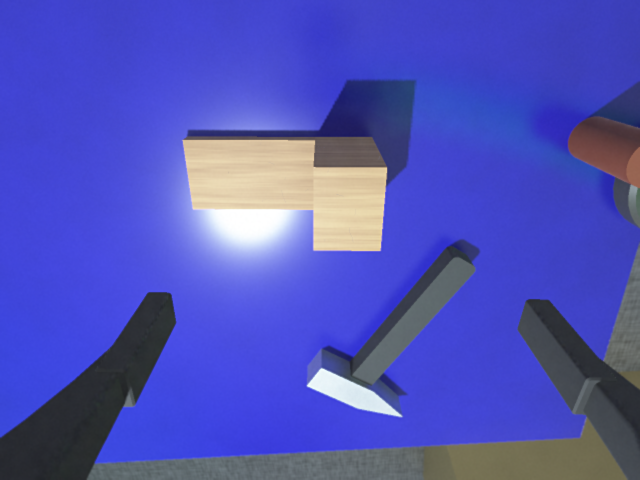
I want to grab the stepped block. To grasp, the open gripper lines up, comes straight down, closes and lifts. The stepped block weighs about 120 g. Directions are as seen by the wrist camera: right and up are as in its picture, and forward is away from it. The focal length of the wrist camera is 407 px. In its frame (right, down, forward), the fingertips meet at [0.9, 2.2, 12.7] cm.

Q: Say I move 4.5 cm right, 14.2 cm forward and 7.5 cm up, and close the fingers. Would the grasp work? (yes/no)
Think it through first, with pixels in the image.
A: Open fingertips: [320, 158] and [483, 161]
Their height above the table: 2.6 cm
Way in: a finger hits the stepped block at [318, 170].
Answer: no

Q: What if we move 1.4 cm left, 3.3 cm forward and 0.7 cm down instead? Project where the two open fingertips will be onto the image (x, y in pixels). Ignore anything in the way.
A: [169, 310] and [443, 316]

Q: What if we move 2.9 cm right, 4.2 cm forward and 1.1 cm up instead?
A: [281, 263] and [540, 268]

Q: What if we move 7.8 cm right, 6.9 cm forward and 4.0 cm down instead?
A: [387, 367] and [610, 371]

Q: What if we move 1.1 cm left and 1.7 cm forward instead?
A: [162, 300] and [467, 305]

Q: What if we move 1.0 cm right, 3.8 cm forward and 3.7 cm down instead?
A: [232, 383] and [498, 387]

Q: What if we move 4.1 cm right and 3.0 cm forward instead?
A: [309, 294] and [588, 300]
